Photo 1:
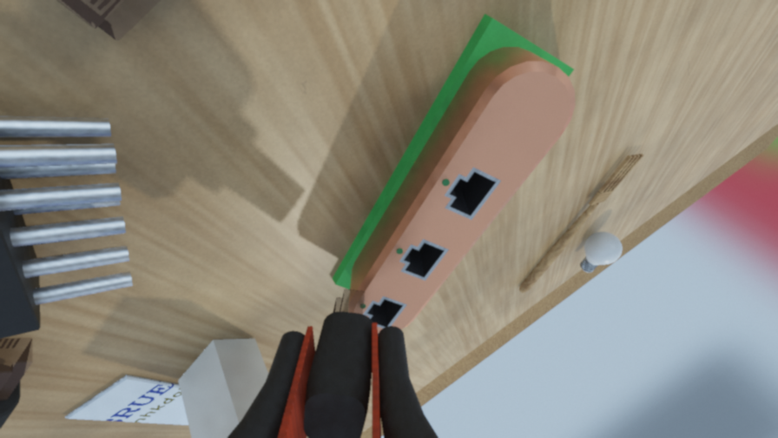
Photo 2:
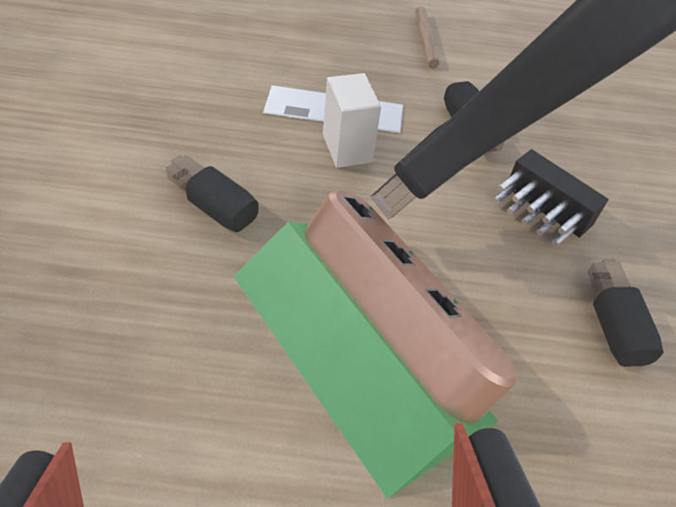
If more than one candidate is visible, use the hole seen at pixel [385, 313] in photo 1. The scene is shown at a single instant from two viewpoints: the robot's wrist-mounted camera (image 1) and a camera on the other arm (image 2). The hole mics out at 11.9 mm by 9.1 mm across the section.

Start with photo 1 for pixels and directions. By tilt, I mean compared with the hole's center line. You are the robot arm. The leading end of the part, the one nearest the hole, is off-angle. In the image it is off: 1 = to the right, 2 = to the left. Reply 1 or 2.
1

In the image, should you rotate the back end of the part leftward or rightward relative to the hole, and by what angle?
Rightward, 2°

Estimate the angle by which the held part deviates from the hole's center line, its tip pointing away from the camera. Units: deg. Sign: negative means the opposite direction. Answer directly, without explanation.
12

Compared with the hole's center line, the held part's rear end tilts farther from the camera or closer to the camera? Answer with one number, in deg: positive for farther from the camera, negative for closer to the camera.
-12

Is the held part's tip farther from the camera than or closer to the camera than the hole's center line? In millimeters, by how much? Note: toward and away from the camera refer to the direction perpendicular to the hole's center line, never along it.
closer, 6 mm

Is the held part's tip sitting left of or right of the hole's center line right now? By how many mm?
left, 11 mm

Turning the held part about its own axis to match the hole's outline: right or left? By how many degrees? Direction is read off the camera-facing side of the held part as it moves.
right, 20 deg
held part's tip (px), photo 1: x=353, y=305
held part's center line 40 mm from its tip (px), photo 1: x=335, y=409
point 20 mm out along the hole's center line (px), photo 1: x=386, y=366
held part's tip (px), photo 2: x=381, y=207
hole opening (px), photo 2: x=357, y=207
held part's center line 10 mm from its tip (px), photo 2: x=399, y=191
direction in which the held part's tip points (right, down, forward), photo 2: [-0.69, 0.60, 0.40]
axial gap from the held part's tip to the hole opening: 2 mm
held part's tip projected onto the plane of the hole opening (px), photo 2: x=378, y=211
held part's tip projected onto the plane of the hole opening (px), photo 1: x=353, y=299

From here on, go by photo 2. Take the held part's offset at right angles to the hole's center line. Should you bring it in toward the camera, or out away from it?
In toward the camera

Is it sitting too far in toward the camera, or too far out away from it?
Too far out away from it
